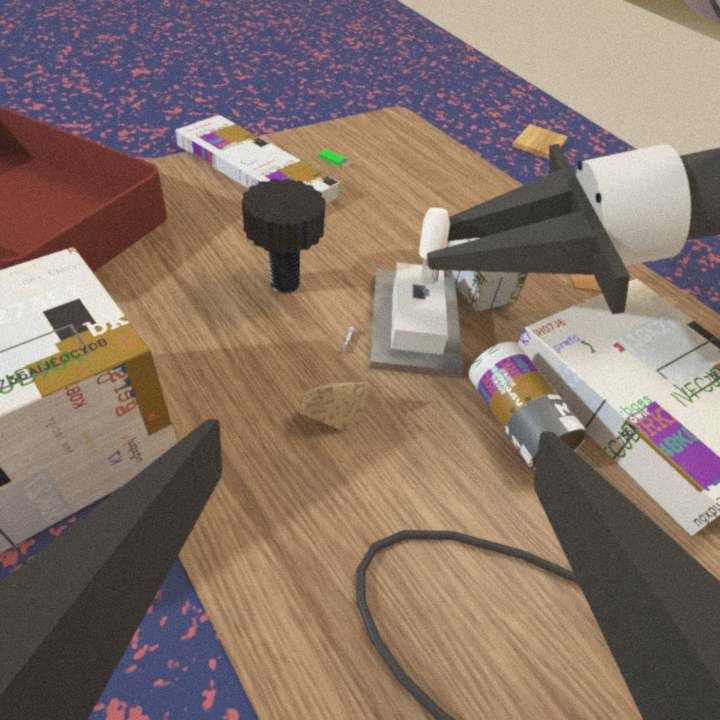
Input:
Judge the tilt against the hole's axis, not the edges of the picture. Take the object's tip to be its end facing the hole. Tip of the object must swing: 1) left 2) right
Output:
1

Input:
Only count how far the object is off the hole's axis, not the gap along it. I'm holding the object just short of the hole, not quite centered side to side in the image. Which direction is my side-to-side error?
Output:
Rightward.

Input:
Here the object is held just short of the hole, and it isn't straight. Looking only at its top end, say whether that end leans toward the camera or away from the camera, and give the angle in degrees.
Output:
Away from the camera, 20.4°

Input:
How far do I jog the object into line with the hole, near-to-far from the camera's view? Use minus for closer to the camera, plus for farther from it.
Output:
+2.4 mm

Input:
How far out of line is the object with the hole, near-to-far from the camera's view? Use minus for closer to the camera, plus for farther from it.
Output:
-2.4 mm
